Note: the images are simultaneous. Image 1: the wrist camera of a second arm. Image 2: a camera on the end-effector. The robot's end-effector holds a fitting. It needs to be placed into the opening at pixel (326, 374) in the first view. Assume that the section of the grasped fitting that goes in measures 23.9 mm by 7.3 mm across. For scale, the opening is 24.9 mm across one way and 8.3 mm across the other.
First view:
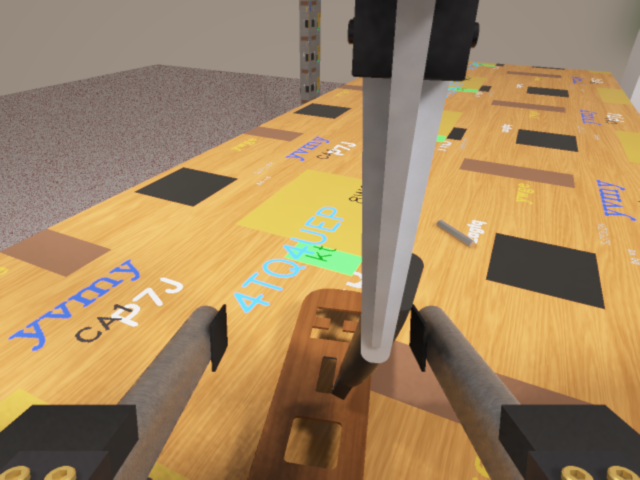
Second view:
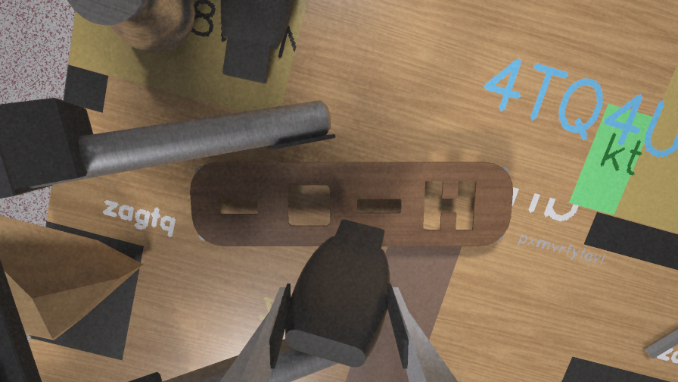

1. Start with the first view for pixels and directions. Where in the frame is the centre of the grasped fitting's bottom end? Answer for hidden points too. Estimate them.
(344, 377)

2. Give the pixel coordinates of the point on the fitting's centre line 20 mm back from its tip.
(356, 358)

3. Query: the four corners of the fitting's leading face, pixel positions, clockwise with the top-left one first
(345, 355), (358, 361), (343, 400), (330, 393)

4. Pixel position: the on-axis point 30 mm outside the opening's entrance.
(328, 332)

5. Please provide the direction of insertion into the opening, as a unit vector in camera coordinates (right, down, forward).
[-0.01, 0.86, 0.52]

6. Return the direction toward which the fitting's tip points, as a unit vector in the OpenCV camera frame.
[-0.23, 0.67, 0.70]

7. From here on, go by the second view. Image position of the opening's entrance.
(379, 206)

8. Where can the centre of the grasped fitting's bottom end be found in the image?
(362, 229)

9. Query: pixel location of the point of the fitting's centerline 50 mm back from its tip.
(343, 290)

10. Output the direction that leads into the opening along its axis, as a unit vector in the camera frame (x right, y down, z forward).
[0.00, -0.19, 0.98]

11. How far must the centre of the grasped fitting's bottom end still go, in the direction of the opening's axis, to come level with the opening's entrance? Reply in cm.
1.10 cm

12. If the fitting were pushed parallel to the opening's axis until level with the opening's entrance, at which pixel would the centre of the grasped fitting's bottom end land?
(361, 223)

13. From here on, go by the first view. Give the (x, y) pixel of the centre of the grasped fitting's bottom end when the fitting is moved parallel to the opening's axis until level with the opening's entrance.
(343, 392)

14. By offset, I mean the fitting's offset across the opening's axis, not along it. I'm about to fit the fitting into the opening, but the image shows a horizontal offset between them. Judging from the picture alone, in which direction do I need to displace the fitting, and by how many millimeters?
Left, 9.3 mm.

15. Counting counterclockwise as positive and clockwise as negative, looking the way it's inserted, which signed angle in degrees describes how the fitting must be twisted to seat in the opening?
11°

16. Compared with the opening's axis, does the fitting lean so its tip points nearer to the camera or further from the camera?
Further

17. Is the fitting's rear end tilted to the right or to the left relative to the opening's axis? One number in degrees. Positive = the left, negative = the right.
-14

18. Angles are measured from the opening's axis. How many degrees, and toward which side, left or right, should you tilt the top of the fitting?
14 degrees, left

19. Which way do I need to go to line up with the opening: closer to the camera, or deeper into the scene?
Deeper into the scene.

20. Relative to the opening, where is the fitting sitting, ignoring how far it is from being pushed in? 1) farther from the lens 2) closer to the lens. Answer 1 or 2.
2

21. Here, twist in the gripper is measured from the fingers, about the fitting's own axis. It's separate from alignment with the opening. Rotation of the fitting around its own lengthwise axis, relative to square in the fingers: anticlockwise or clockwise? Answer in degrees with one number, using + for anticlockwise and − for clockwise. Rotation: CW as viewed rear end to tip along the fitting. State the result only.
-9

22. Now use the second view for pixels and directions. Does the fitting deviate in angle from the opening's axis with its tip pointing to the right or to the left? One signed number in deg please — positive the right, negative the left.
+17
